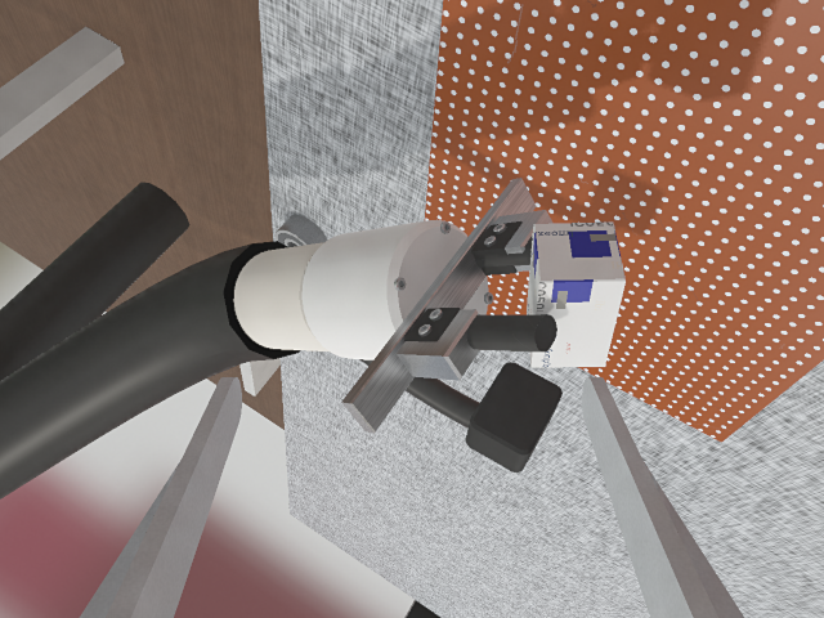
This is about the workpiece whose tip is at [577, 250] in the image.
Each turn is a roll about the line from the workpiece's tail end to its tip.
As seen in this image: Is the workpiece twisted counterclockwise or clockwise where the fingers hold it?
counterclockwise
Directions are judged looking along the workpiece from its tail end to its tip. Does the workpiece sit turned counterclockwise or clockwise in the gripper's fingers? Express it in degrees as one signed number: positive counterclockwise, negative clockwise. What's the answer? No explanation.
-29
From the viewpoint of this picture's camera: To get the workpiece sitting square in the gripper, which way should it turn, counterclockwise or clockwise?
clockwise
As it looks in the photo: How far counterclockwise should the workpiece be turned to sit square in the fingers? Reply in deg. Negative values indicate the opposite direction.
-29
